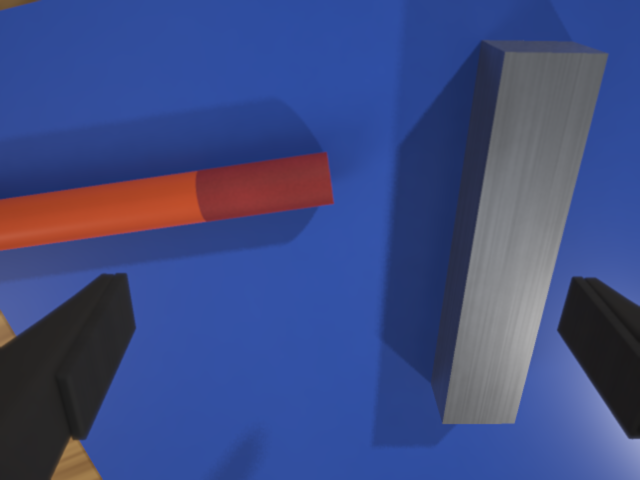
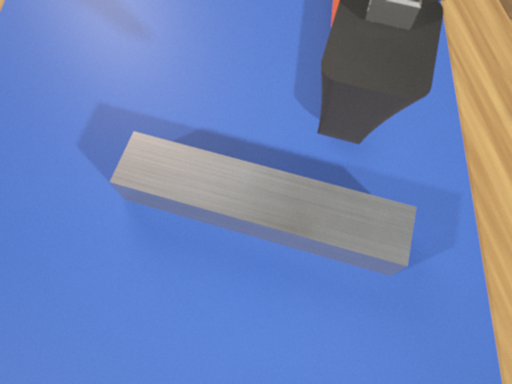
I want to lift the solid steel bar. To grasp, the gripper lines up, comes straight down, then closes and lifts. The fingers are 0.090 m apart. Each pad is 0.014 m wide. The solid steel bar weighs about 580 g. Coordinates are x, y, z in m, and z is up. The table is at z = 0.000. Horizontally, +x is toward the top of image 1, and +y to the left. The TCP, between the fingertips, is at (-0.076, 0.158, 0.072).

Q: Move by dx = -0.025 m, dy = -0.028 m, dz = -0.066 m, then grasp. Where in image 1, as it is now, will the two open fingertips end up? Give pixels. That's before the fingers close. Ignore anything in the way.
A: (283, 250) and (547, 253)

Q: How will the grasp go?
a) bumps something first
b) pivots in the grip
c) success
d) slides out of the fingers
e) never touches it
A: c
